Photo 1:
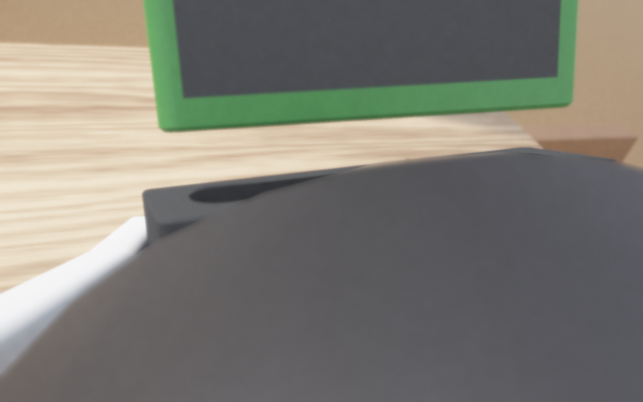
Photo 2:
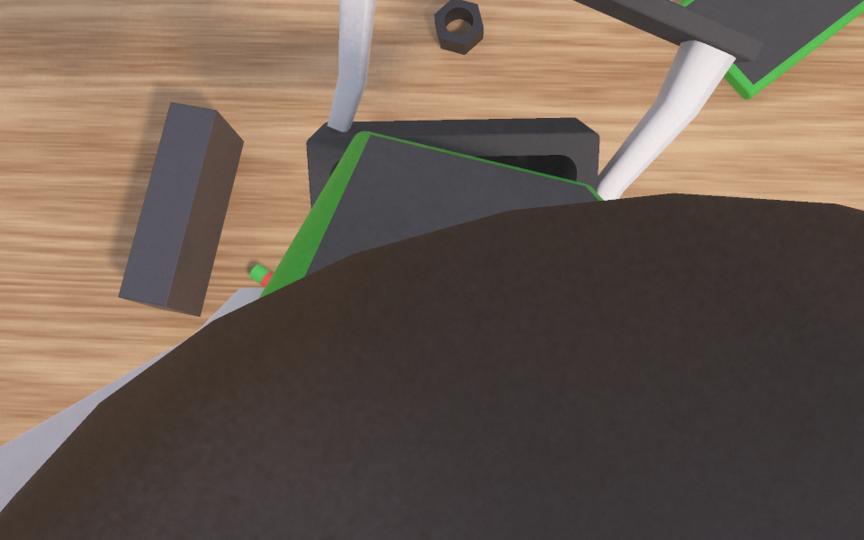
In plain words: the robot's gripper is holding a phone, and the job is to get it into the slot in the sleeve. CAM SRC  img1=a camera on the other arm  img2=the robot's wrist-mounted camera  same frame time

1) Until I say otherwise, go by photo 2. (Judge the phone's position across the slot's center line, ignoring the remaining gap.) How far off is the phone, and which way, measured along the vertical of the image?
3.4 mm toward the top
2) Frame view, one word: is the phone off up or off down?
up
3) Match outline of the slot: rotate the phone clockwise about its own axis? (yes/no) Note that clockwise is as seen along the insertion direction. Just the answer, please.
no
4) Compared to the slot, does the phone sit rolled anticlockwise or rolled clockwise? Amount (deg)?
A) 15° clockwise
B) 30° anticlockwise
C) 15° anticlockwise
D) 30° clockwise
A
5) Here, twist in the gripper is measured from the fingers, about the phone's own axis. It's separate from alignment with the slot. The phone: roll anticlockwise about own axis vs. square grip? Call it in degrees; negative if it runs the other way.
-15
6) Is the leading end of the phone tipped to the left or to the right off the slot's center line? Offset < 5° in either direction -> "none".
none
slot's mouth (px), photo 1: (392, 173)
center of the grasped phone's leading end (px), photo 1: (372, 117)
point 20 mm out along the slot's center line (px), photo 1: (390, 57)
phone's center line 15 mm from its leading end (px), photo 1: (369, 22)
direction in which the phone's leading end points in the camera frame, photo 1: [0.05, 0.97, 0.23]
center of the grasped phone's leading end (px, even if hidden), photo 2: (473, 173)
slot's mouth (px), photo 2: (453, 177)
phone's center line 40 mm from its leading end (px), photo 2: (484, 210)
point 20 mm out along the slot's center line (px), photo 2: (454, 193)
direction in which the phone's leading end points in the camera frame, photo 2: [-0.01, -0.33, 0.94]
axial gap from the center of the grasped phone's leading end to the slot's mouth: 1.04 cm
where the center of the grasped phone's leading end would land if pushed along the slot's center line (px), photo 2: (472, 166)
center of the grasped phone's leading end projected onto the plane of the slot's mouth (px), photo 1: (373, 180)
